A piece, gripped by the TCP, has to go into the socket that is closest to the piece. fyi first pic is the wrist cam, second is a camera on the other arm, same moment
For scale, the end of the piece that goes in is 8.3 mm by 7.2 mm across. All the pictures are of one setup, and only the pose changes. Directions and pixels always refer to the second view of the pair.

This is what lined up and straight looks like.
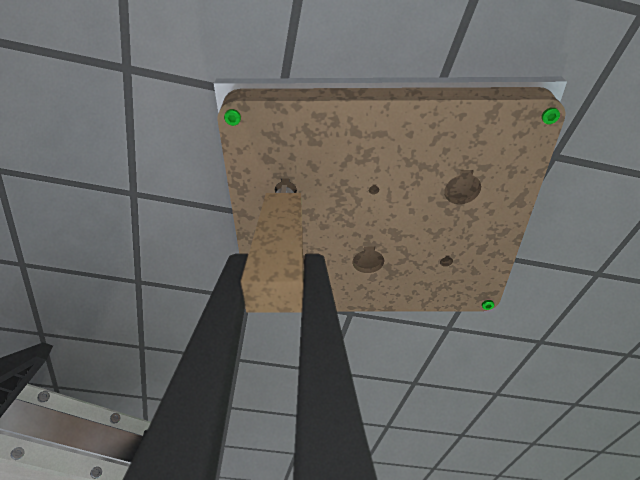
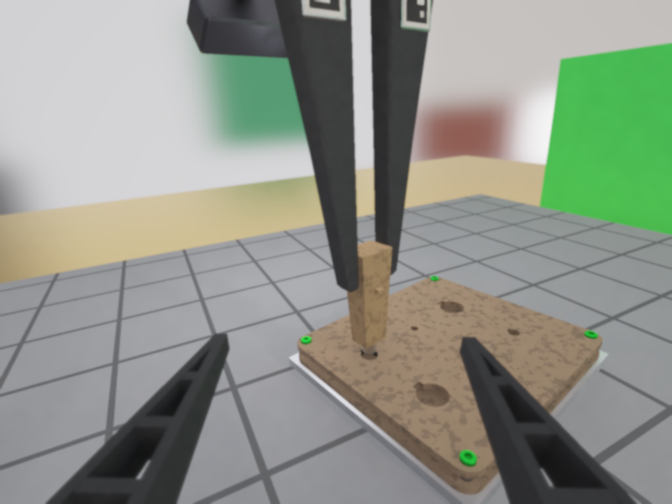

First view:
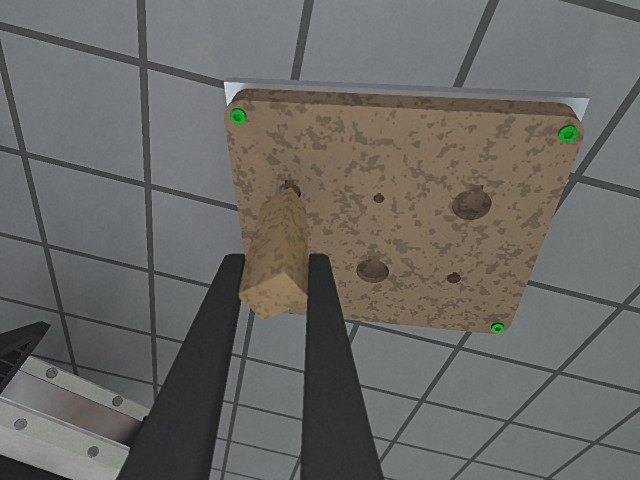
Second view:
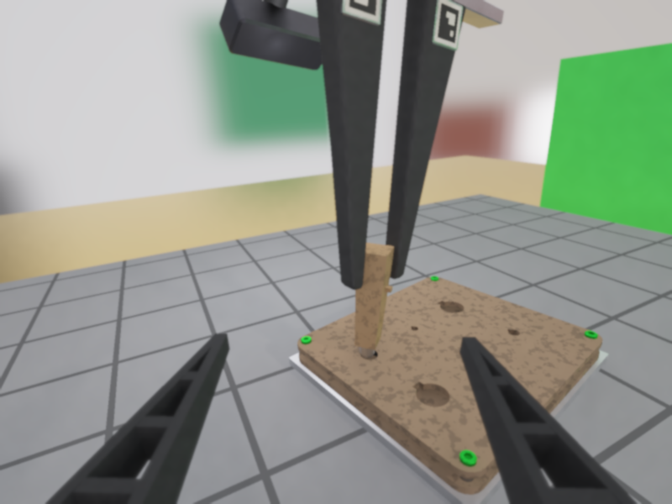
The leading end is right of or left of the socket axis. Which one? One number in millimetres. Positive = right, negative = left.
-1
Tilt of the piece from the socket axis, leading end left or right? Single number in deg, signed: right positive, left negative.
-6
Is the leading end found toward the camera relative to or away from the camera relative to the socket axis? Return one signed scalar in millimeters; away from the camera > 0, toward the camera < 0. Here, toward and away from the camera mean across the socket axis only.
-1
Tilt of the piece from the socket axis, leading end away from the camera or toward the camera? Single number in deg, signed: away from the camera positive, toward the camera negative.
-5
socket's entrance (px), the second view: (369, 354)
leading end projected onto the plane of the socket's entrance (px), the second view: (366, 355)
